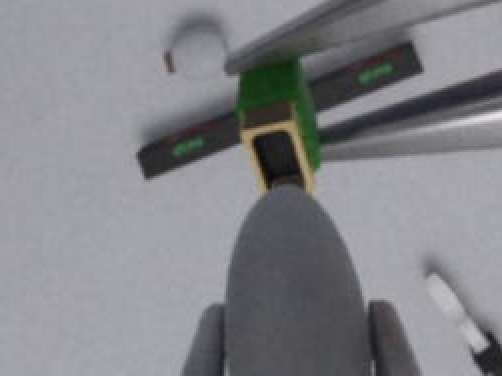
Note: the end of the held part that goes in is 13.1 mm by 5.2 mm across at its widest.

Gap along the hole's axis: 22.7 mm
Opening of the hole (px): (278,163)
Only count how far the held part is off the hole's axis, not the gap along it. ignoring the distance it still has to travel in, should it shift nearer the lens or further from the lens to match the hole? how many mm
further from the lens, 11.3 mm
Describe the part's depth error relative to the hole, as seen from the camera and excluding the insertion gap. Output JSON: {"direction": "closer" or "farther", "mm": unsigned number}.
{"direction": "closer", "mm": 11.3}
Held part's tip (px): (296,205)
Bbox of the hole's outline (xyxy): [252, 130, 304, 194]
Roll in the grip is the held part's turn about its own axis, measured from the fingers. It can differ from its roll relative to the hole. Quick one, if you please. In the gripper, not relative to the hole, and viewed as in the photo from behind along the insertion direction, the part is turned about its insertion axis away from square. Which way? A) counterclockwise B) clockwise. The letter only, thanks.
A
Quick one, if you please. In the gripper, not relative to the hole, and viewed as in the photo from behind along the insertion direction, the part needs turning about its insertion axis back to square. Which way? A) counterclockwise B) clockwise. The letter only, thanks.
B
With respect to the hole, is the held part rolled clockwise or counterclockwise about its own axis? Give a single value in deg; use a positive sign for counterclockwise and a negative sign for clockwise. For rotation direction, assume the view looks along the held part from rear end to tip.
0
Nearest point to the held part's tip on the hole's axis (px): (278,257)
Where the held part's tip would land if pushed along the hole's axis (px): (294,117)
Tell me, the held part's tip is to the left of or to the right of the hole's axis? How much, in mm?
3.2 mm right
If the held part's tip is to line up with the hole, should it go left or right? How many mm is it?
3.2 mm left
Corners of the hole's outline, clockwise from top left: (252,138), (286,130), (304,188), (271,194)
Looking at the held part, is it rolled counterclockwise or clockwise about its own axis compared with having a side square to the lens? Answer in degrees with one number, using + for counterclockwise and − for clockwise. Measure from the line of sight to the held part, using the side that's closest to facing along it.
13
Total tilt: 0°
